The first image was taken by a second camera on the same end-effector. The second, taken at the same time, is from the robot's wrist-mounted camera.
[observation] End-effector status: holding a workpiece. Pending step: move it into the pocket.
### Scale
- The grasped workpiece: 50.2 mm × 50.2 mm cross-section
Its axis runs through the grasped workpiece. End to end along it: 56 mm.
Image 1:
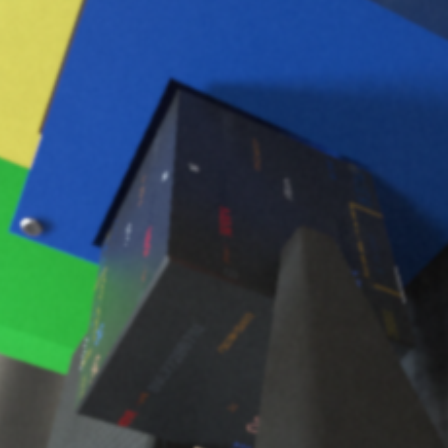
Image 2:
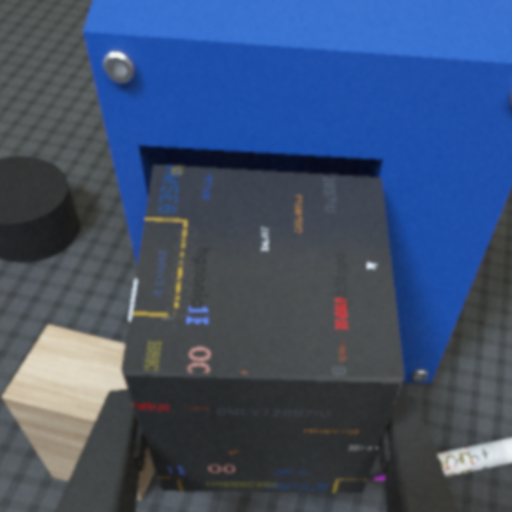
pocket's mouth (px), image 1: [222, 209]
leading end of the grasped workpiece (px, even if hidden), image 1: [227, 210]
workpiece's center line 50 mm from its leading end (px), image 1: [230, 361]
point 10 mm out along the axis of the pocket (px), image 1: [222, 233]
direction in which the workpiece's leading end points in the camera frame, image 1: [0.06, -0.74, 0.67]
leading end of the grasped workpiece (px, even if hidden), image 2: [268, 254]
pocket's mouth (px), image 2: [262, 246]
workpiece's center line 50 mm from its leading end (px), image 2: [265, 421]
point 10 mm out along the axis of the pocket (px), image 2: [261, 275]
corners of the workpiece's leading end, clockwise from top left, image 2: [157, 165], [378, 178], [350, 320], [181, 314]
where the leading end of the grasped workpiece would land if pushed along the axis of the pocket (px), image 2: [268, 249]
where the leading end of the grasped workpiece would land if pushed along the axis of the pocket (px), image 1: [227, 206]
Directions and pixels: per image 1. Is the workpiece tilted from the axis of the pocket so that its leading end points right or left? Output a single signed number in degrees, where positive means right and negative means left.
-1
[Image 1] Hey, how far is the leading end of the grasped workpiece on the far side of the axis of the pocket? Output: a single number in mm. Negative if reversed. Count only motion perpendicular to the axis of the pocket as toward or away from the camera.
-1
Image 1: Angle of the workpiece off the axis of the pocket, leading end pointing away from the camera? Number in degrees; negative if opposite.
-1
